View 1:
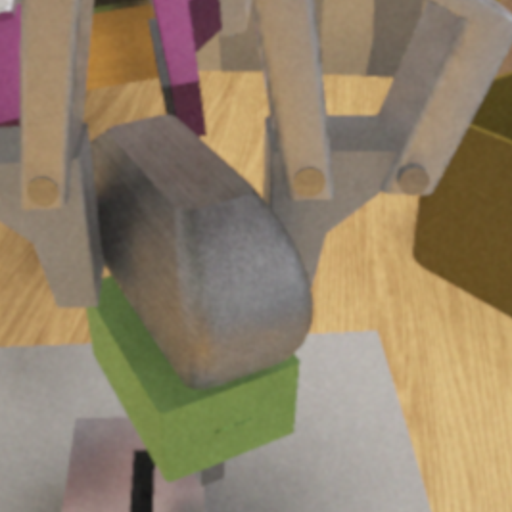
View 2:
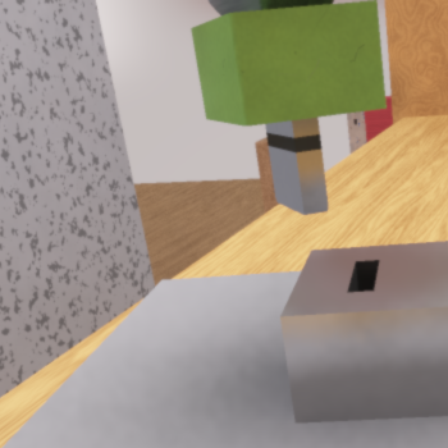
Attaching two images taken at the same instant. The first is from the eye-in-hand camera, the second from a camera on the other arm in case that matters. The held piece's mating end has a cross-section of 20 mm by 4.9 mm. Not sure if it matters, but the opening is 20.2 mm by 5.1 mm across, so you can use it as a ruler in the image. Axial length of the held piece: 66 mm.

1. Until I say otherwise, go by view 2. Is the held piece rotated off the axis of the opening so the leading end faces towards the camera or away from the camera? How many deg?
3° towards

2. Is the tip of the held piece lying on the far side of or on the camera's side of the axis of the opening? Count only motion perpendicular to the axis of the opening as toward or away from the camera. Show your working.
View 2: leading end at (301, 206), opening at (364, 275)
View 1: leading end at (191, 450), opening at (142, 483)
Let g be the gap along the axis, d the offset away from view 2's camera, and s the offset to the right in view 2
s ≈ -10.8 mm
In view 2 it looks 14.3 mm out along the axis: 0.96 g + 0.29 d + 0.01 s = 14.3
In view 1 it looks 5.2 mm out along the axis: 0.66 g - 0.75 d + 0.02 s = 5.2
Solving: g = 13.6 mm, d = 4.7 mm
Final answer: far side

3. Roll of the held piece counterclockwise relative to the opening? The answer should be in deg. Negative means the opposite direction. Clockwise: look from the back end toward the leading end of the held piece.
25

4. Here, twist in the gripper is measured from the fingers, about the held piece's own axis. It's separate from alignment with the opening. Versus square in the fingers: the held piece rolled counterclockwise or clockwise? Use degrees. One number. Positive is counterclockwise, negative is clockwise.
25

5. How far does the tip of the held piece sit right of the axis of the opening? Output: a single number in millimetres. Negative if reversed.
-10.8

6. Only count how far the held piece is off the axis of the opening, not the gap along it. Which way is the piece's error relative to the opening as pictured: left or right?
Left
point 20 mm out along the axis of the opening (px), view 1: (132, 418)
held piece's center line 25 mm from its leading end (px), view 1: (185, 360)
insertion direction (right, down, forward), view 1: [0.04, 0.81, 0.59]
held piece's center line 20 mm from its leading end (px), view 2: (287, 99)
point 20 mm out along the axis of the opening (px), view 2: (354, 172)
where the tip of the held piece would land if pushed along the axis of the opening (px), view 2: (309, 273)
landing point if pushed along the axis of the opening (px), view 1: (194, 492)
